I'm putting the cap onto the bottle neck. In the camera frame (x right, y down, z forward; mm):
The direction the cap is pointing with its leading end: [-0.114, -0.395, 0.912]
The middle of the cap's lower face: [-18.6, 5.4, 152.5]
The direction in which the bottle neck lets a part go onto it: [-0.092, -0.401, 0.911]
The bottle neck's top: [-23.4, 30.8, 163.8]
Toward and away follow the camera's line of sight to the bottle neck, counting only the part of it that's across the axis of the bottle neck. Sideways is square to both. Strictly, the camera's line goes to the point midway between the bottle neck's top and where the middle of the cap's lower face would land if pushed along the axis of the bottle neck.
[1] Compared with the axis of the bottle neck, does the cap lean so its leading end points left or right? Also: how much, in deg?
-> Left, 1.2 deg

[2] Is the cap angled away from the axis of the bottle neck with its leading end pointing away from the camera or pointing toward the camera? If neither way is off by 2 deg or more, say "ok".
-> ok

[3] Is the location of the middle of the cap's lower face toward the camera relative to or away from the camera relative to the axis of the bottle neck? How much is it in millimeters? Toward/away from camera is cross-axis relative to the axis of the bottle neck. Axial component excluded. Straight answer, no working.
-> Toward, 28 mm

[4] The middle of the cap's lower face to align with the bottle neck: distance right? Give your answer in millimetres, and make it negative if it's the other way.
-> -2
